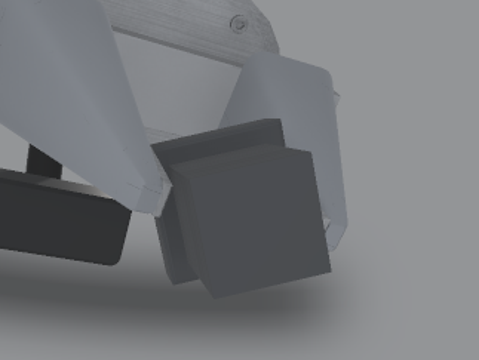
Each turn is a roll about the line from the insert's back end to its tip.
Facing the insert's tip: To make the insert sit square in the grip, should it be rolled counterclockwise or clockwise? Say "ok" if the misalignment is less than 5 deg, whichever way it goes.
Clockwise

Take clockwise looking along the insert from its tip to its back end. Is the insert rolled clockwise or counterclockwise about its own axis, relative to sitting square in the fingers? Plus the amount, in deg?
Counterclockwise, 26 deg
